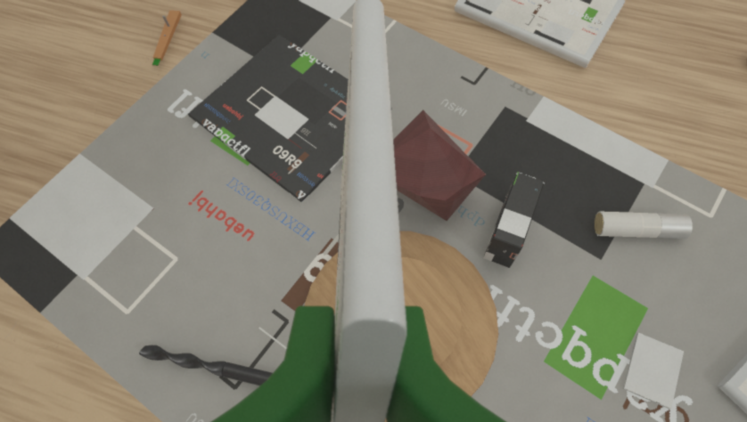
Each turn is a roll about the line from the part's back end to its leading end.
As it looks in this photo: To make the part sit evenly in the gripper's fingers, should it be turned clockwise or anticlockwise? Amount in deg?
Anticlockwise, 4 deg

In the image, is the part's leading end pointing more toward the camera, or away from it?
Away

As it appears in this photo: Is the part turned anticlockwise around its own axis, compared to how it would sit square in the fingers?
No

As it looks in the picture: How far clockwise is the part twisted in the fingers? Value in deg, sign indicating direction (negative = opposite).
4
